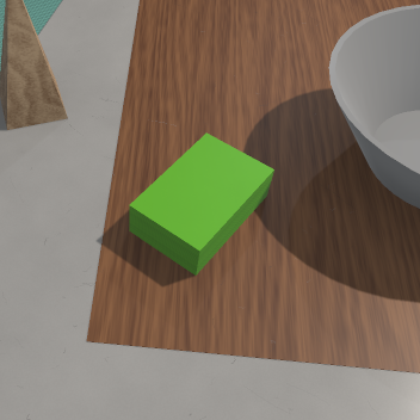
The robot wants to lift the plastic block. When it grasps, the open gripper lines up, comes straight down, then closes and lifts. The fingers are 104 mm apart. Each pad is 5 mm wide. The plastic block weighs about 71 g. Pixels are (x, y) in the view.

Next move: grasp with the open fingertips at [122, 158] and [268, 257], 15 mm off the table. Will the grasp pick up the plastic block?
Yes
